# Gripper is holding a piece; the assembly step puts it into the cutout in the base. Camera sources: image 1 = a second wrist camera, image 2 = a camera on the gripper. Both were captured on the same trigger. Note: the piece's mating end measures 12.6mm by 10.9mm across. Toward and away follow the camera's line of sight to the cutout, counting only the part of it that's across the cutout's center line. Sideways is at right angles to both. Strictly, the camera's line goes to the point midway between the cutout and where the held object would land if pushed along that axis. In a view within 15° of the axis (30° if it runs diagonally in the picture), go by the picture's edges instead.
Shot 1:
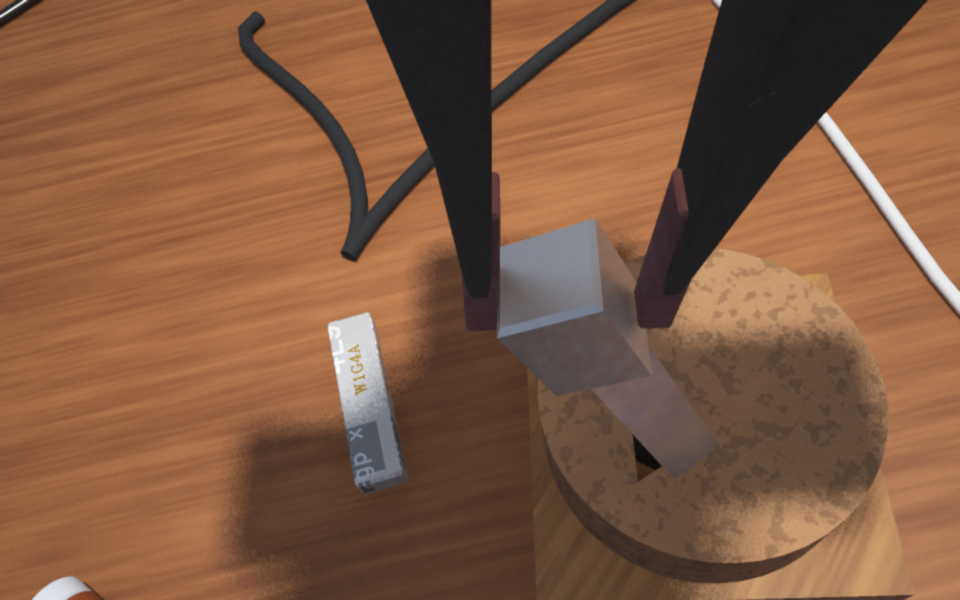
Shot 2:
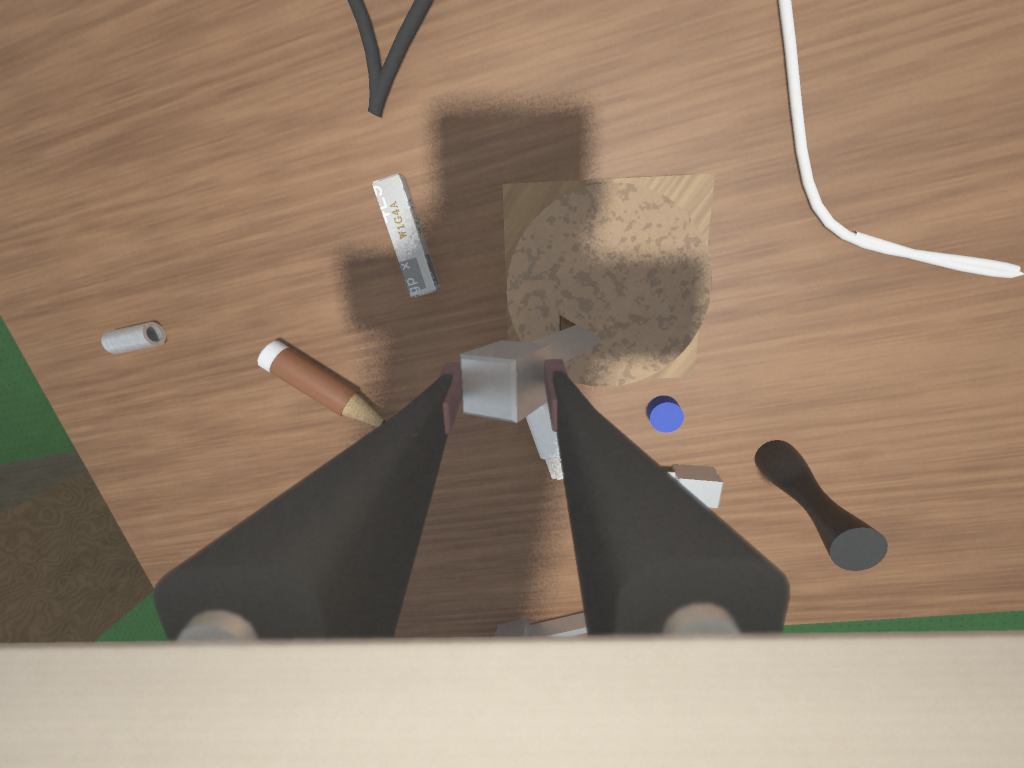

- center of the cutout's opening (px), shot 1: [650, 454]
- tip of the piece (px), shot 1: [686, 450]
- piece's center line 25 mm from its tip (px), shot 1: [653, 409]
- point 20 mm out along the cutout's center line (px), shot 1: [656, 424]
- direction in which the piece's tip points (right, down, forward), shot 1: [0.47, 0.48, 0.74]
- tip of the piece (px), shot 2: [586, 339]
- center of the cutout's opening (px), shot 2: [568, 330]
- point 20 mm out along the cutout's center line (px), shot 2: [568, 340]
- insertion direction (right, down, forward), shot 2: [0.13, -0.32, 0.94]
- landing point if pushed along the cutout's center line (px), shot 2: [585, 335]
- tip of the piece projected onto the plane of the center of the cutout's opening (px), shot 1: [683, 461]
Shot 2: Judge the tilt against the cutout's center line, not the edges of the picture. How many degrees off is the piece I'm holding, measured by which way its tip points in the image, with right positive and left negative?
20.9°
